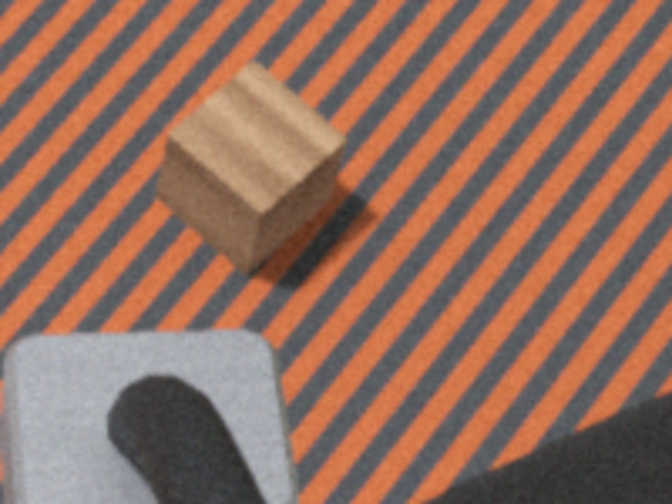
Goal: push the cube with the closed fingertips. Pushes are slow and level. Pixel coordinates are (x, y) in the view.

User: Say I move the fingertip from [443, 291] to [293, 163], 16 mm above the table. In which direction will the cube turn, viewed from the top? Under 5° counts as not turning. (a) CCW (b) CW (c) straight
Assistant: a
